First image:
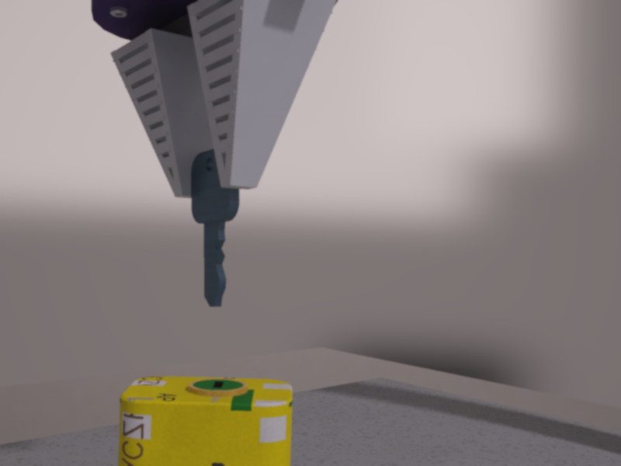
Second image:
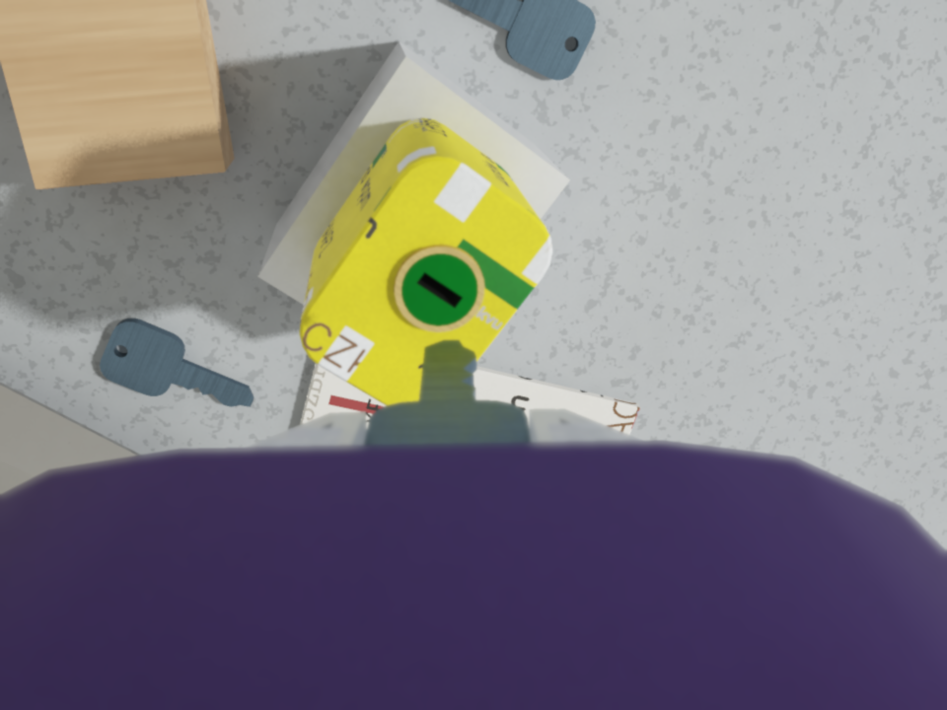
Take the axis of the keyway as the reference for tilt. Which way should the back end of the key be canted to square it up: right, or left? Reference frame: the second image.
It should be canted right.
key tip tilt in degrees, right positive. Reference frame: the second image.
5
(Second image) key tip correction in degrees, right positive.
-5
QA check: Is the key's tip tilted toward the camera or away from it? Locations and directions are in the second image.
The tip is tilted 2° away from the camera.
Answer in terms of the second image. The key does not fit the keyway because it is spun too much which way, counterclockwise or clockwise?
counterclockwise
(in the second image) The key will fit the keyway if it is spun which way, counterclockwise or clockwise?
clockwise
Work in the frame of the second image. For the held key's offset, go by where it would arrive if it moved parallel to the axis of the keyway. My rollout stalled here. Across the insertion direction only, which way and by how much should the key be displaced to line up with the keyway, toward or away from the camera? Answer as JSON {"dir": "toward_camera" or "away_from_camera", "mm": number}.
{"dir": "toward_camera", "mm": 2}
